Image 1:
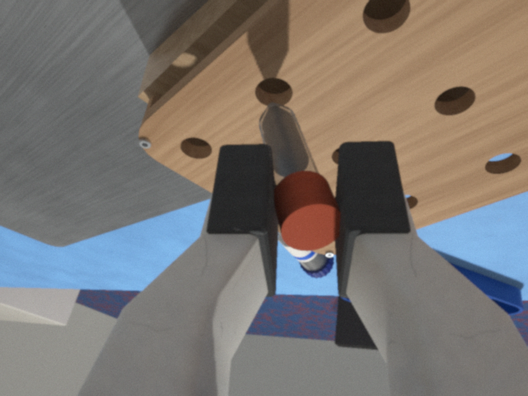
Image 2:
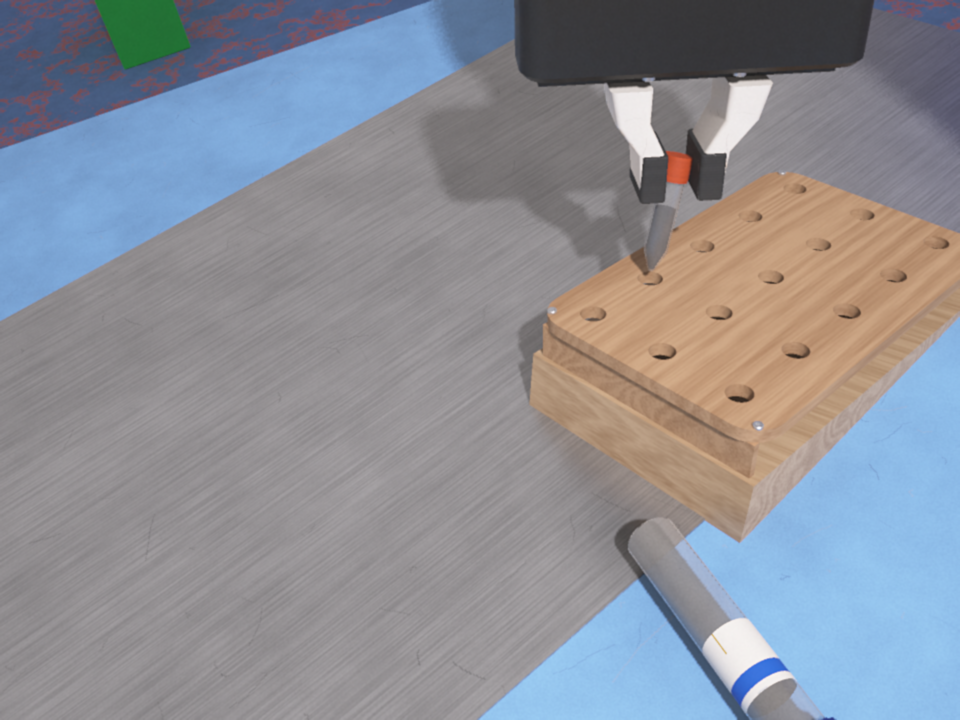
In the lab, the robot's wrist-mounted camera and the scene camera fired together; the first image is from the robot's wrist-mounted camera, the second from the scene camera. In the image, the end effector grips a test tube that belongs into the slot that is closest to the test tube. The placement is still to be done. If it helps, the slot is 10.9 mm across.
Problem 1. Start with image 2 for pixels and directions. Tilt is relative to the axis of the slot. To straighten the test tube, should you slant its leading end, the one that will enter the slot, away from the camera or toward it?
away

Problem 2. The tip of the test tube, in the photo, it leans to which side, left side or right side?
left

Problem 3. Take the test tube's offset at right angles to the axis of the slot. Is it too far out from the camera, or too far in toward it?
Too far in toward the camera, 0.8 mm.

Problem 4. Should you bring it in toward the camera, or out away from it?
Out away from it

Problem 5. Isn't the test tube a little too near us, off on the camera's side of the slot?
Yes
